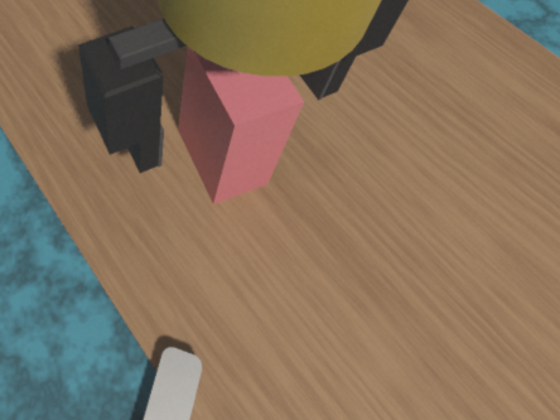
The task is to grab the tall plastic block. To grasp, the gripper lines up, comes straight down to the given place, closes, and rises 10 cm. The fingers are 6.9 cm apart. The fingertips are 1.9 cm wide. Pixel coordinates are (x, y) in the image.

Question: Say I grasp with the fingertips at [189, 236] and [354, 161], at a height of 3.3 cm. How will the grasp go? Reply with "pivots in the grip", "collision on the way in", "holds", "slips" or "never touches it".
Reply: never touches it
